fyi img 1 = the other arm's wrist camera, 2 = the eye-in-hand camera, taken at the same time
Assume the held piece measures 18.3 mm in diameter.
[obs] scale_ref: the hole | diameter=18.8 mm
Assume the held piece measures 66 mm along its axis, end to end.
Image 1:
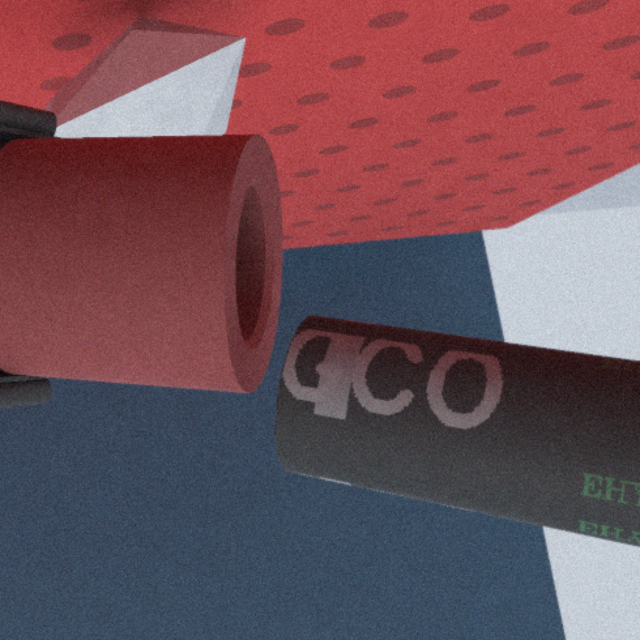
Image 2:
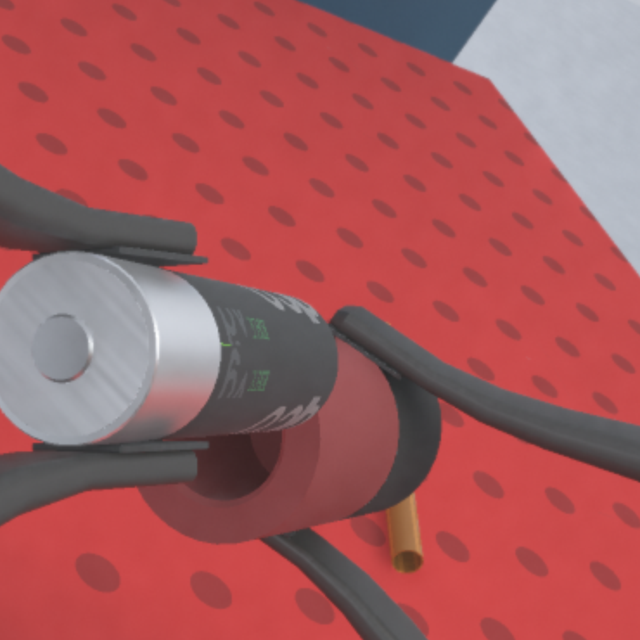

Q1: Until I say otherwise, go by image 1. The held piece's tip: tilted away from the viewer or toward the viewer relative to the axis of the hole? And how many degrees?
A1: away, 6°
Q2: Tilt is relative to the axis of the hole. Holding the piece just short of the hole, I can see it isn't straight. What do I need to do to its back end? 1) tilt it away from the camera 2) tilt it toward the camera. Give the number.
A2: 1
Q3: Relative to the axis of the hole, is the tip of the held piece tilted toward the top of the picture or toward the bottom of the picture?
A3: up
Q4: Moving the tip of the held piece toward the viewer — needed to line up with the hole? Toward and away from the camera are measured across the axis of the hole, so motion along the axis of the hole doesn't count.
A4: no
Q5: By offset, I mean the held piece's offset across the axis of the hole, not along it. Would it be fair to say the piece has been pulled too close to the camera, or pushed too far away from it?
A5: pulled
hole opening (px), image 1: (256, 263)
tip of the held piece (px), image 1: (299, 392)
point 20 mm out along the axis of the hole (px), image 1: (432, 269)
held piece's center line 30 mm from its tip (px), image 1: (588, 443)
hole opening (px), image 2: (218, 434)
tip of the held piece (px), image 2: (272, 362)
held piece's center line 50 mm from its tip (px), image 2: (128, 352)
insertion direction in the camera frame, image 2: [0.50, 0.00, 0.87]
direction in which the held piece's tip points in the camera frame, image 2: [0.38, 0.01, 0.93]
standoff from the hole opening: 6 mm
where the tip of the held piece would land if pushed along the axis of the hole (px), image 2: (291, 362)
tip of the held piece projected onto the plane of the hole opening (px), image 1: (245, 388)
